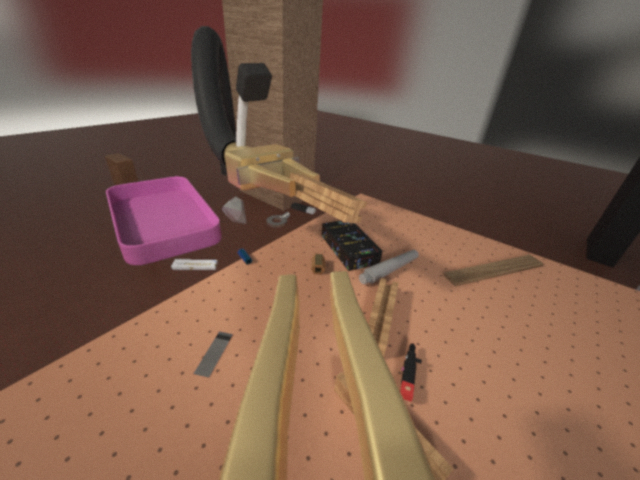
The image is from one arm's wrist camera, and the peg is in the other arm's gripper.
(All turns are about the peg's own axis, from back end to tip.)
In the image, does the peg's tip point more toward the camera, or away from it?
toward
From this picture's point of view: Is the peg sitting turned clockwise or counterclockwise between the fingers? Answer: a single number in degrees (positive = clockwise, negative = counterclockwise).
19
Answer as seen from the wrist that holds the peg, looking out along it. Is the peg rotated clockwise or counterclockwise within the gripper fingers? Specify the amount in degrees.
counterclockwise, 19°
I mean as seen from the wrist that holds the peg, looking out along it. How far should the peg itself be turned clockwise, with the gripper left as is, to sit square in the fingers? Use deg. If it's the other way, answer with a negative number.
19
